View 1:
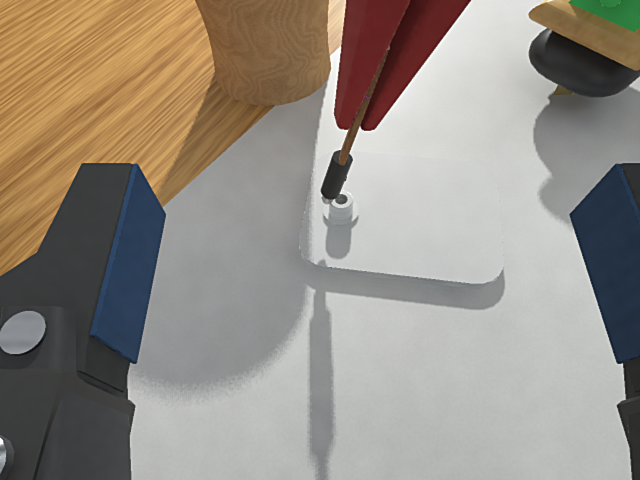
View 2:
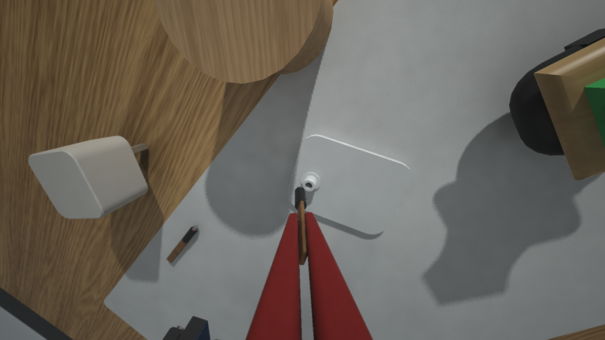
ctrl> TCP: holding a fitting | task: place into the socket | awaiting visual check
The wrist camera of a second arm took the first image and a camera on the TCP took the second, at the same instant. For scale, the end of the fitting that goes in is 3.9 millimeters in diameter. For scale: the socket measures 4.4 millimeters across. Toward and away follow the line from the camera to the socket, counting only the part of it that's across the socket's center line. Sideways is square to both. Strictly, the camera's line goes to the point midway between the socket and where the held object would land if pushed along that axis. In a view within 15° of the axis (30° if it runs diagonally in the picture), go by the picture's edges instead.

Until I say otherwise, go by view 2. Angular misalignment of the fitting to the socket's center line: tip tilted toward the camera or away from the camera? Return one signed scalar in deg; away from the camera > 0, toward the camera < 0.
6
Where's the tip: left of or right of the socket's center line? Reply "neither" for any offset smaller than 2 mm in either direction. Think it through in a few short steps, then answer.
Tip at (299, 187), socket at (308, 185)
Gap along the axis ≈ 1.5 mm
Pushed straight in, it lands at (300, 186)
Its miss has a component of 7.0 px left
Scale that way ≈ 1.66 px/mm
Offset = 7.0 / 1.66 = 4.2 mm
Answer: Left
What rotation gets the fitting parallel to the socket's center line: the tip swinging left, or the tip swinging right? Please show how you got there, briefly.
Tip at (299, 187)
50 mm back along its center line: (302, 245)
If it were straight, that would be at (271, 242)
The difference has a component of 29.4 px right
At about 2.51 px/mm, that's 29.4 / 2.51 = 11.7 mm
Its back end leans asin(11.7 / 50) = 14° that way, so its tip points left
Answer: Right
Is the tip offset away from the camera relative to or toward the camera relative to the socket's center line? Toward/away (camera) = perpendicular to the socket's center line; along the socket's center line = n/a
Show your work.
View 2: tip at (299, 187), socket at (308, 185)
View 1: tip at (326, 201), socket at (341, 199)
Let g be the gap along the axis, d the offset away from view 2's camera, and s the offset to the right in view 2
s ≈ -4.2 mm
In view 2 it looks 3.4 mm out along the axis: 0.48 g + 0.88 d + 0.03 s = 3.4
In view 1 it looks -0.8 mm out along the axis: 0.62 g - 0.77 d - 0.18 s = -0.8
Solving: g = 1.5 mm, d = 3.2 mm
Answer: Away
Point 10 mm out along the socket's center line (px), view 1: (341, 179)
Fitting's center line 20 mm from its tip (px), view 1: (342, 158)
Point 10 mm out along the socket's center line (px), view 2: (305, 193)
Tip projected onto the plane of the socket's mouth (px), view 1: (326, 204)
